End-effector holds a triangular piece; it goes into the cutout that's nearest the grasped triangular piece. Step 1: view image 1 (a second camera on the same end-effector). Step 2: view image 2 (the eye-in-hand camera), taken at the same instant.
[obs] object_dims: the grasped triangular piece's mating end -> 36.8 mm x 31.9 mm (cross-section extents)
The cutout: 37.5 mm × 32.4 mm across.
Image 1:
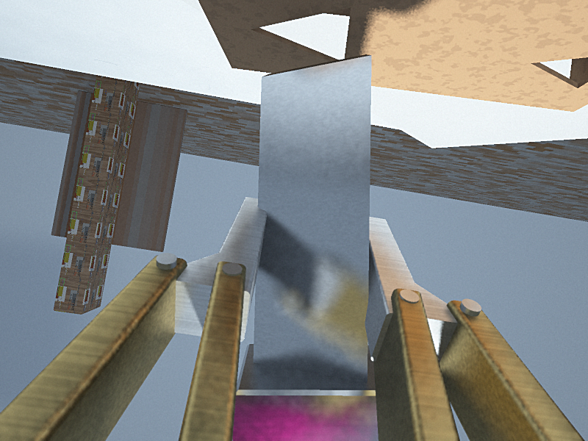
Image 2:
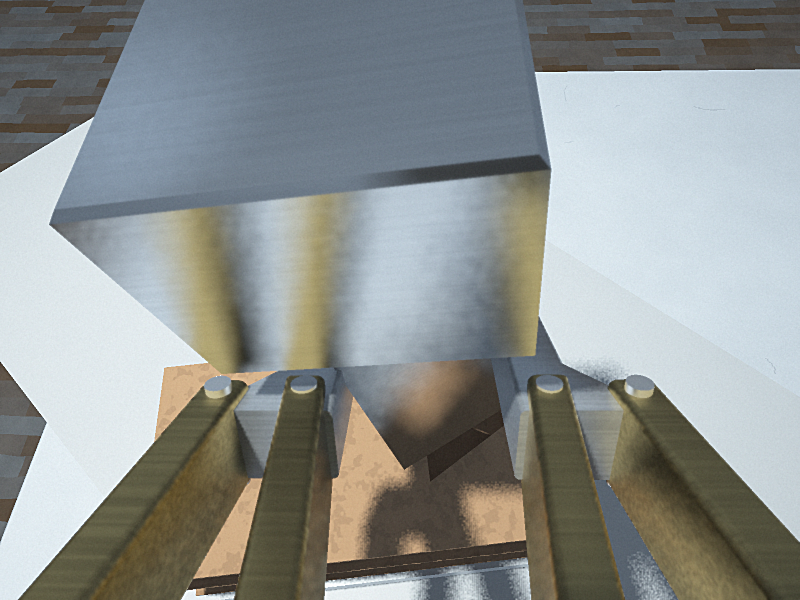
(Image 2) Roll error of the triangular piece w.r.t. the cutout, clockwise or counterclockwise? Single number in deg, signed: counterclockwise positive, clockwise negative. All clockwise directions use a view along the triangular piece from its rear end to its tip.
-6.6
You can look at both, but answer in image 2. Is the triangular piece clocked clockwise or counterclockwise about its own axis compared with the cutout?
Clockwise
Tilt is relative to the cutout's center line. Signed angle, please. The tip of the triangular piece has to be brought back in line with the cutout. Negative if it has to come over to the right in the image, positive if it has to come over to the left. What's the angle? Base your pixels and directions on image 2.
7.4°
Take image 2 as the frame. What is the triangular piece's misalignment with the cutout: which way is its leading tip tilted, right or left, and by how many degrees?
Right, 7.4 degrees
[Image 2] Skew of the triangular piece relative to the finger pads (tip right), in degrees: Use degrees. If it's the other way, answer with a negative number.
+7.5
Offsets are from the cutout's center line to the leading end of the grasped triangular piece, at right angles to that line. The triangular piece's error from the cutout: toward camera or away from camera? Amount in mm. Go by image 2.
Toward camera, 1.4 mm.
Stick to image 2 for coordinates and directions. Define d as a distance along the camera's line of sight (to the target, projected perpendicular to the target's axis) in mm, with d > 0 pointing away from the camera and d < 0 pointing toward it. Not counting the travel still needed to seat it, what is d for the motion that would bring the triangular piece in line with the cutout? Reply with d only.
1.4
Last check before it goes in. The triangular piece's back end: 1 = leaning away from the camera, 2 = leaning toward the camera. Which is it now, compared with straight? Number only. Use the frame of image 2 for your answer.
2
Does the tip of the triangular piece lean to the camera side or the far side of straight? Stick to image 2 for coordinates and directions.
It leans to the far side, by 1.7°.
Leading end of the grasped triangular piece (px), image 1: (326, 76)
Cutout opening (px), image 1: (314, 37)
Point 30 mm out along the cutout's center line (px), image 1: (300, 125)
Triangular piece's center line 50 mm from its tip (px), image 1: (323, 227)
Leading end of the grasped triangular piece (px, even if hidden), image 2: (437, 411)
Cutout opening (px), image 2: (454, 422)
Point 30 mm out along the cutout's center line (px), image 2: (458, 389)
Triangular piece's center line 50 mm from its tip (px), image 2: (414, 344)
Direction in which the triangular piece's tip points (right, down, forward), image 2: [0.17, 0.50, 0.85]
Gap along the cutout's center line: 12.7 mm
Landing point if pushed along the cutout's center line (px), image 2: (437, 424)
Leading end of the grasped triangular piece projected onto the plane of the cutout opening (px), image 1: (332, 39)
